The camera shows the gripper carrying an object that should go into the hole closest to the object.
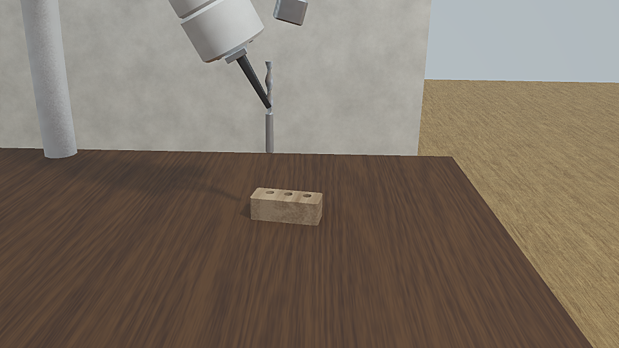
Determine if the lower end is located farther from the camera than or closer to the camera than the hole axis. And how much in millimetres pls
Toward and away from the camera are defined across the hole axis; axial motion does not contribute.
Unclear from this view: probably between 4.0 mm closer and 8.0 mm farther. I'd look again from closer, or from another side.
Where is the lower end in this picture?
[269, 152]
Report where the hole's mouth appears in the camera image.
[269, 192]
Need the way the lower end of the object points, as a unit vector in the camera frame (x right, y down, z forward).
[-0.02, 0.94, 0.35]
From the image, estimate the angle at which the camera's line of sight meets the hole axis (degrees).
67
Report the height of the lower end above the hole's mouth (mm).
44.8
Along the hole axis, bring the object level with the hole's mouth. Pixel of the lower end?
[270, 192]
